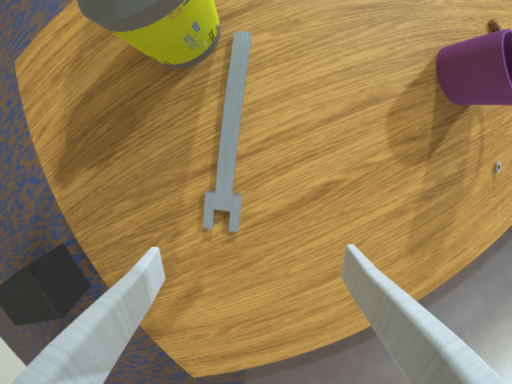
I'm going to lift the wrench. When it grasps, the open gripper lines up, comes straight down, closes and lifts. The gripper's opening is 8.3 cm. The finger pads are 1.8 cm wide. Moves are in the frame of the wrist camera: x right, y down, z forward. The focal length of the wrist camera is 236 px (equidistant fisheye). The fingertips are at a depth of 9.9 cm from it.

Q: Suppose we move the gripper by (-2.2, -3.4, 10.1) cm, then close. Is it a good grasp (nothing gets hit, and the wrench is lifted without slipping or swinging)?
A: Yes.

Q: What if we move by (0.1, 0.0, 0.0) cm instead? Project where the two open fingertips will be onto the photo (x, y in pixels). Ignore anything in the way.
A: (164, 264) and (345, 261)

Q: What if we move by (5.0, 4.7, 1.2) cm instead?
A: (269, 339) and (401, 319)

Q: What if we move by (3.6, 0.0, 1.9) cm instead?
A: (242, 256) and (387, 247)

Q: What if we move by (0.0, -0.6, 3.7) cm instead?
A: (184, 236) and (322, 235)
